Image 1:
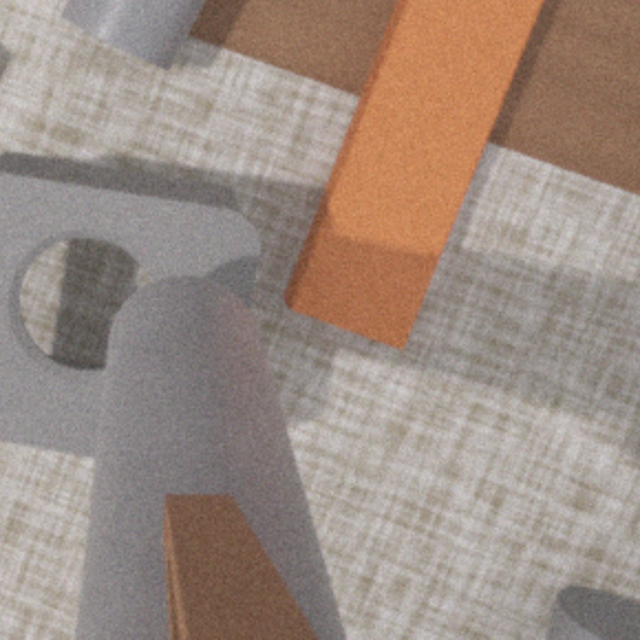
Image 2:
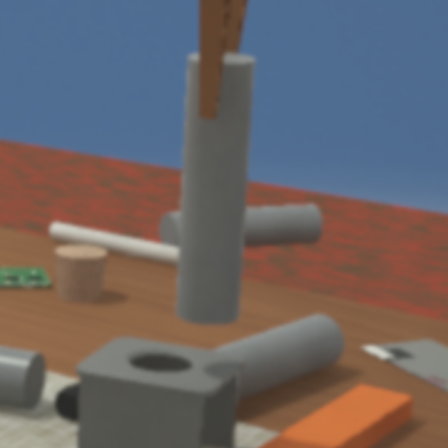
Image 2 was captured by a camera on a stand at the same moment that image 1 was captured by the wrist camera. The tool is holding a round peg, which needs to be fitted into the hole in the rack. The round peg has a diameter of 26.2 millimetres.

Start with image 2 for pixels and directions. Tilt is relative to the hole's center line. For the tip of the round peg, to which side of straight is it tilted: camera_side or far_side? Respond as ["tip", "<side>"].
["tip", "far_side"]
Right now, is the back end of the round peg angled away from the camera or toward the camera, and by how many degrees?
Toward the camera, 3 degrees
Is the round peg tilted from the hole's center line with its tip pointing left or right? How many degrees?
0 deg
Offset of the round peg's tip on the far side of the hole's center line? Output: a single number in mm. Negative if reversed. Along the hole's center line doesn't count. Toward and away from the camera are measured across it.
-4.0
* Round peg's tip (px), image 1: (184, 349)
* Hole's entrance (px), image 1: (86, 306)
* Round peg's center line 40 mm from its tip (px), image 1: (193, 453)
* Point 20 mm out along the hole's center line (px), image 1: (78, 337)
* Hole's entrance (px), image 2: (161, 360)
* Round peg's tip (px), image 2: (207, 314)
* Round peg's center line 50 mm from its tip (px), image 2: (213, 197)
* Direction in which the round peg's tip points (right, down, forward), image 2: [-0.02, 0.96, 0.27]
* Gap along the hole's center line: 22.4 mm
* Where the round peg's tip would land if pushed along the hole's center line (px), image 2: (204, 366)
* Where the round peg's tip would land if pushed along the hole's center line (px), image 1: (181, 312)
